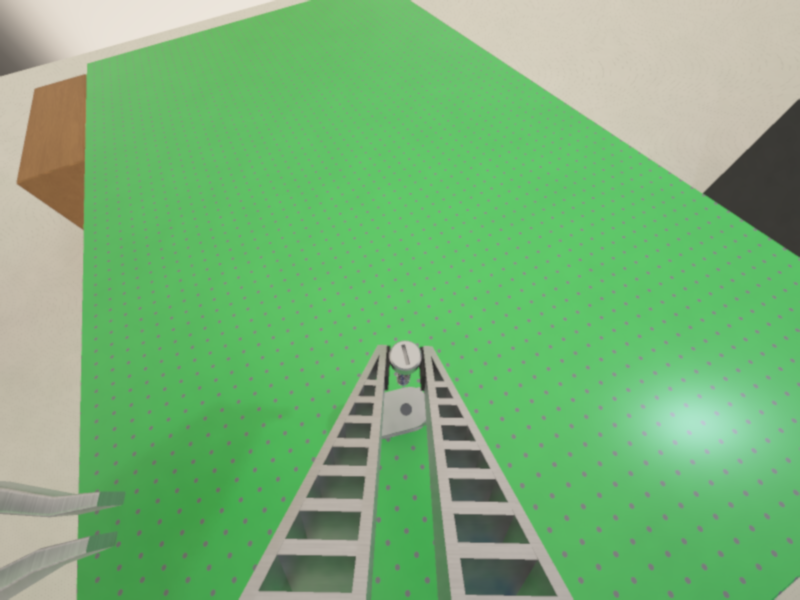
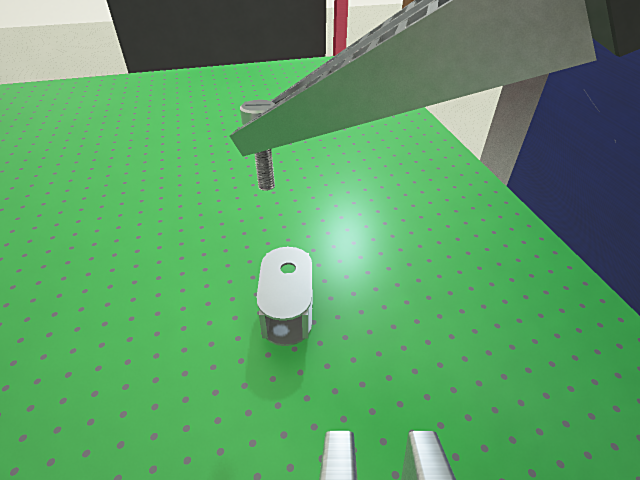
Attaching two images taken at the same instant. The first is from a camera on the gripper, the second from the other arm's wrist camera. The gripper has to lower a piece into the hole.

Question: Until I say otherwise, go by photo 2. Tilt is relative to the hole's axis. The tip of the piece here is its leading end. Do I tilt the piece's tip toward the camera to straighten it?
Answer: No.
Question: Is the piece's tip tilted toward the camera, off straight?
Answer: Yes.
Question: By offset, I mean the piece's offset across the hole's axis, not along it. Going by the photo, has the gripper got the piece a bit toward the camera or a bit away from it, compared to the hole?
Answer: A bit away from the camera, 3.8 mm.
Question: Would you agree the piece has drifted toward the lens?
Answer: No
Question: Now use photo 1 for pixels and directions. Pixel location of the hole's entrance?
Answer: (406, 409)
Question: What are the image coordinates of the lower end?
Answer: (403, 379)
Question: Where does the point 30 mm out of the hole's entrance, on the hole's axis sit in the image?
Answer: (403, 401)
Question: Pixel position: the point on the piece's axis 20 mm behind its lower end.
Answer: (404, 367)
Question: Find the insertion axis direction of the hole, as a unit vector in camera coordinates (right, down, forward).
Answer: [0.07, 0.47, 0.88]
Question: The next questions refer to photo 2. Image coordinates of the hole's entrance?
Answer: (288, 268)
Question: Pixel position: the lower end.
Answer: (266, 187)
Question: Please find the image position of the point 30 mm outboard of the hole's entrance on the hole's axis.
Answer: (285, 226)
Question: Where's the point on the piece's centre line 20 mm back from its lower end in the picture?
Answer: (262, 147)
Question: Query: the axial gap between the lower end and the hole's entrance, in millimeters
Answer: 52.4
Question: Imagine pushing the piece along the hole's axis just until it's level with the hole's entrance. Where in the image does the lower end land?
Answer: (274, 264)
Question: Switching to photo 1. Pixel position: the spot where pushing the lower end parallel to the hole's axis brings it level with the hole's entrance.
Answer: (407, 397)
